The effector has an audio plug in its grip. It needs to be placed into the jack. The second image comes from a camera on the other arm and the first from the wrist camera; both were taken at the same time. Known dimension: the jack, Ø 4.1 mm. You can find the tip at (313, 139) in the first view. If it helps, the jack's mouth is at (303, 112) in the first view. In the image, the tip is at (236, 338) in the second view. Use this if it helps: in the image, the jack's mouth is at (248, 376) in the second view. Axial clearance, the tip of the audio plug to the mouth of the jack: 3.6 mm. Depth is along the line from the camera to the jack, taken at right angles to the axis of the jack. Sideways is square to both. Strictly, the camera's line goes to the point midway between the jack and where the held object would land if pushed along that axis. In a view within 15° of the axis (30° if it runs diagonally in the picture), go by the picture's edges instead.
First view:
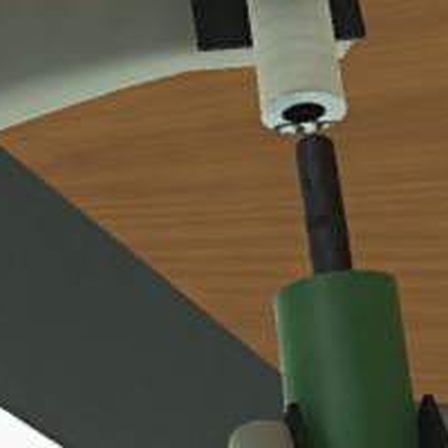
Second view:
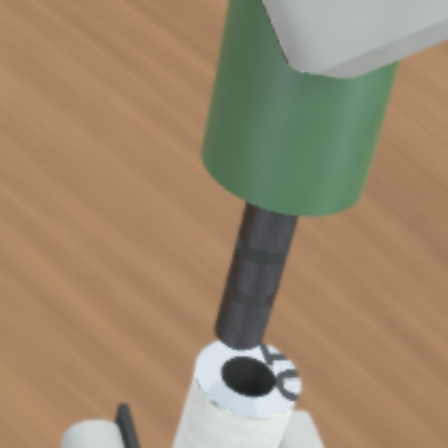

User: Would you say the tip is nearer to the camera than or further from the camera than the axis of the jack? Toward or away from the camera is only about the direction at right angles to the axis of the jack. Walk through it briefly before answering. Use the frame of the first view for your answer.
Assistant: The first view: tip at (313, 139), jack at (303, 112)
The second view: tip at (236, 338), jack at (248, 376)
Let g be the gap along the axis, d the offset away from the first view's camera, and s the offset to the right in the first view
s ≈ 0.5 mm
In the first view it looks 2.5 mm out along the axis: 0.89 g + 0.45 d = 2.5
In the second view it looks -1.6 mm across the axis (right is positive): 0.77 d - 0.63 s = -1.6
Solving: g = 3.7 mm, d = -1.7 mm
Answer: Nearer
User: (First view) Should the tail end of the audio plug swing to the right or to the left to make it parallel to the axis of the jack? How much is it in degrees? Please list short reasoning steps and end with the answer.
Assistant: Tip at (313, 139)
20 mm back along its center line: (344, 361)
If it were straight, that would be at (338, 362)
The difference has a component of 5.8 px to the right
At about 12.19 px/mm, that's 5.8 / 12.19 = 0.5 mm
Its tail end leans asin(0.5 / 20) = 1° that way, so its tip points to the left
Answer: 1 deg left
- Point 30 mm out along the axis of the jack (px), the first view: (340, 444)
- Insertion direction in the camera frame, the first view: [0.01, -0.92, 0.39]
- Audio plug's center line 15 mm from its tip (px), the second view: (286, 151)
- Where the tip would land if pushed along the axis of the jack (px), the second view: (225, 375)
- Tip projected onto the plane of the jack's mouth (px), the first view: (308, 103)
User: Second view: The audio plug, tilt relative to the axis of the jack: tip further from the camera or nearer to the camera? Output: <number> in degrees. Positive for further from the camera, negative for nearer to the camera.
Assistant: -1
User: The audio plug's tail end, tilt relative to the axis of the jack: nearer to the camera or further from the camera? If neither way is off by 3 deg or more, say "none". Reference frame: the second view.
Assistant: none
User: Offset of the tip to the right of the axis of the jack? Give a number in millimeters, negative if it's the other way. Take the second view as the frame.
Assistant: -1.6
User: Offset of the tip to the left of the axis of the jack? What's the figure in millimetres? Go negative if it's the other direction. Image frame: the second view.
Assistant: 1.6
